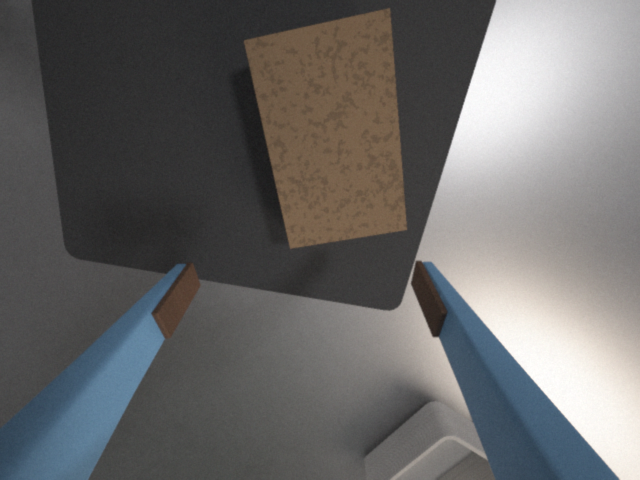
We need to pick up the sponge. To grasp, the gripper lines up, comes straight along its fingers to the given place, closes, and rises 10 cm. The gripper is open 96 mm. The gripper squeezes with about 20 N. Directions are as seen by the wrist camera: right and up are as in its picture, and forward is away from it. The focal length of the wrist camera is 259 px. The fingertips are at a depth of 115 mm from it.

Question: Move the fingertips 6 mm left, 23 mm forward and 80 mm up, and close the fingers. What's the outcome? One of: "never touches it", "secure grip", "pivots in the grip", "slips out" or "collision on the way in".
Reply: collision on the way in
